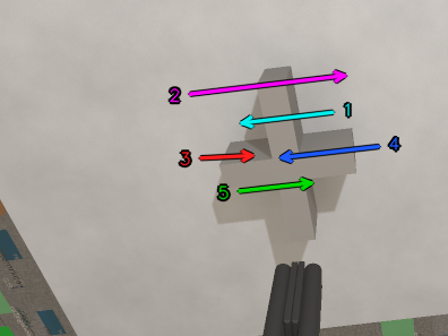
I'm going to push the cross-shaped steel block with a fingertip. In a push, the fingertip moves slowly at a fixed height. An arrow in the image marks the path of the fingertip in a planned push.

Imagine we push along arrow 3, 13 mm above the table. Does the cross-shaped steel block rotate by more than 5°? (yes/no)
no
